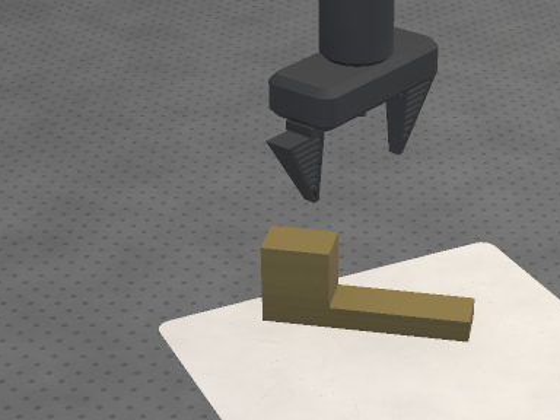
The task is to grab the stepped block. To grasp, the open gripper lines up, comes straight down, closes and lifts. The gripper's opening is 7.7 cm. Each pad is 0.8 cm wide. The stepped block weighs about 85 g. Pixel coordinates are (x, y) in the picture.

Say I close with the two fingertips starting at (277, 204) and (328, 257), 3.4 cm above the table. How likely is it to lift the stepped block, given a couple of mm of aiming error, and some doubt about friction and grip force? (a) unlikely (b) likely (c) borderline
a
